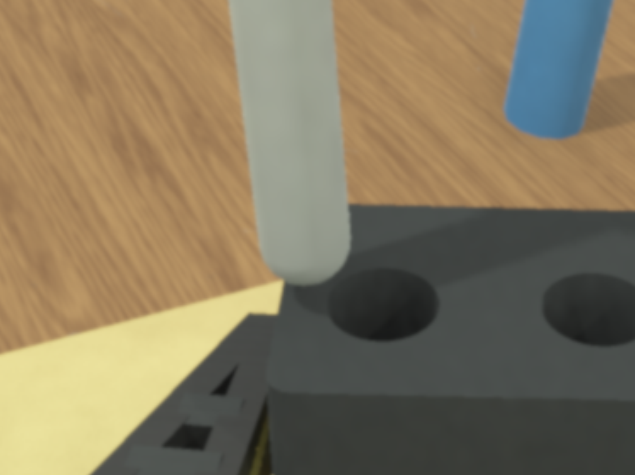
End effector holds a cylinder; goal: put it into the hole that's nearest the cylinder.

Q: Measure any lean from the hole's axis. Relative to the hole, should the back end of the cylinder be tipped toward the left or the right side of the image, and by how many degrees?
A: Toward the right side, 3 degrees
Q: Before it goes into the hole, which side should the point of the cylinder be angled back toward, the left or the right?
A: It should be angled back toward the left.
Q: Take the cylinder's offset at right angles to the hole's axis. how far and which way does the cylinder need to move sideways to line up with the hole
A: 6.3 mm right
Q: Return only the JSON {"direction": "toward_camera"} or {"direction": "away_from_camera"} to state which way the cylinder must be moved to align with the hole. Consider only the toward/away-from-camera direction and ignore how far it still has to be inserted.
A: {"direction": "toward_camera"}
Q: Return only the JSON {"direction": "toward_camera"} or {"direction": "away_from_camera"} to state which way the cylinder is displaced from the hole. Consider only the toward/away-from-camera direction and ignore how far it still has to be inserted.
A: {"direction": "away_from_camera"}
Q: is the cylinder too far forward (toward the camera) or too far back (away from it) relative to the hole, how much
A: too far back, 1.3 mm
